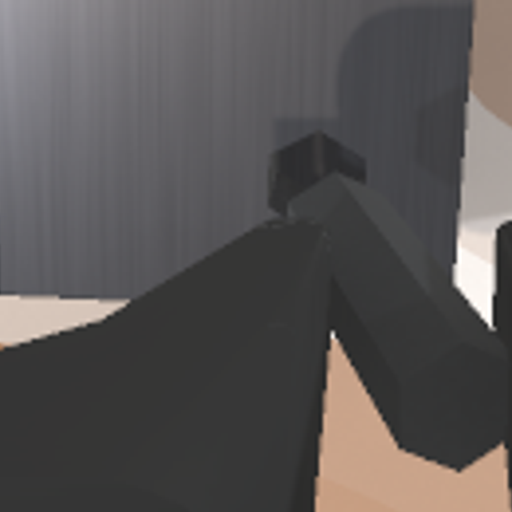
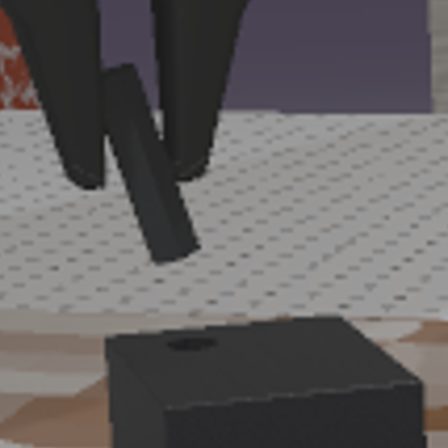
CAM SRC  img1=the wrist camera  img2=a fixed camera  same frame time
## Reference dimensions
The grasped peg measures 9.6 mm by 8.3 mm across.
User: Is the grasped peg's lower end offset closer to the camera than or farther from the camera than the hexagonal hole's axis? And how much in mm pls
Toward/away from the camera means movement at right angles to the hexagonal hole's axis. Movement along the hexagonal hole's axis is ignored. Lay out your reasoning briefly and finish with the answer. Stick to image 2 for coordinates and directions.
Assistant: Image 2: tip at (176, 255), hexagonal hole at (193, 344)
Image 1: tip at (335, 224), hexagonal hole at (316, 183)
Let g be the gap along the axis, d the offset away from image 2's camera, and s the offset to the right in image 2
s ≈ -2.0 mm
In image 2 it looks 15.9 mm out along the axis: 0.97 g + 0.22 d = 15.9
In image 1 it looks 3.2 mm out along the axis: 0.33 g + 0.94 d - 0.05 s = 3.2
Solving: g = 17.0 mm, d = -2.7 mm
Answer: closer, 2.7 mm

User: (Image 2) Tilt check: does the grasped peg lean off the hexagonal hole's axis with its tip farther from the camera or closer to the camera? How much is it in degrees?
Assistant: farther, 3 degrees
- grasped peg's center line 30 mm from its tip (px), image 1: (440, 378)
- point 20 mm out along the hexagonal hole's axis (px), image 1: (303, 260)
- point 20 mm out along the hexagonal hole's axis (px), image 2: (186, 235)
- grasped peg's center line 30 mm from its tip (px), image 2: (119, 96)
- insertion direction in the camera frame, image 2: [0.03, 0.96, 0.29]
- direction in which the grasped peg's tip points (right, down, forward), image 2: [0.29, 0.89, 0.36]
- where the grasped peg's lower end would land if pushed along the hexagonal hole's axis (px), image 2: (182, 347)
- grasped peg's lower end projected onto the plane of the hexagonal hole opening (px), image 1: (343, 163)
